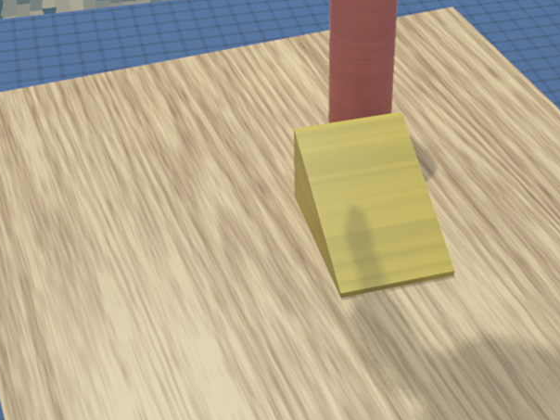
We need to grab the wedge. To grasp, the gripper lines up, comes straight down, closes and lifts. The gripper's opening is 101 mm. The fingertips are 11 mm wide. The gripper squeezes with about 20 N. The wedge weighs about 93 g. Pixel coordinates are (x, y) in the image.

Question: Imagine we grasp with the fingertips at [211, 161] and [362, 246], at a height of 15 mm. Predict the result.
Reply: It slips out of the fingers as they lift.
